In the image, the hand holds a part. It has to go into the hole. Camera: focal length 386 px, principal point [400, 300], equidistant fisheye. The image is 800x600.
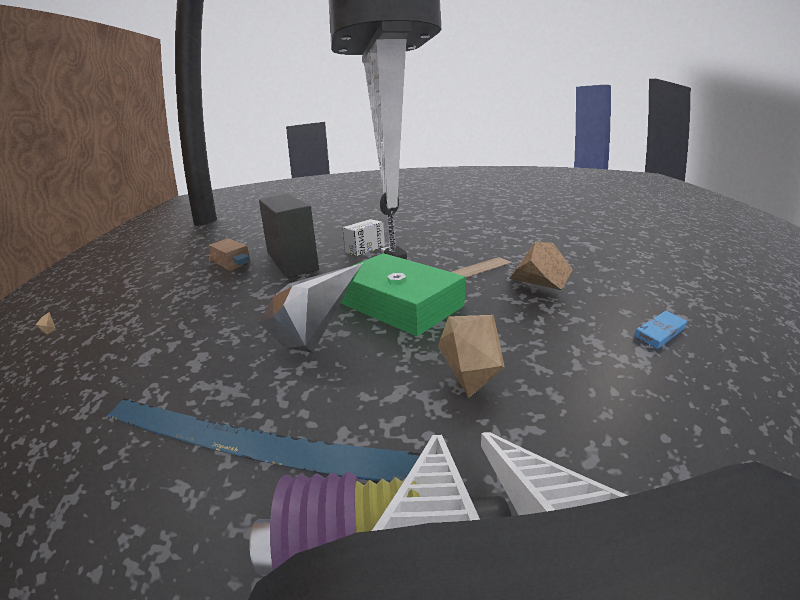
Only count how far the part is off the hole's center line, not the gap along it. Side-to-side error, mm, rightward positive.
-1.6 mm
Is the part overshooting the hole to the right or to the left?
left
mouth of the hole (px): [396, 276]
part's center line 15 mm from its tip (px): [391, 227]
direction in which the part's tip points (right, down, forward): [0.05, 0.89, 0.45]
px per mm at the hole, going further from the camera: 0.6
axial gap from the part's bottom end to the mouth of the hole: 16.6 mm
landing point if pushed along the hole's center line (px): [394, 275]
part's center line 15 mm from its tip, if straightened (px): [391, 227]
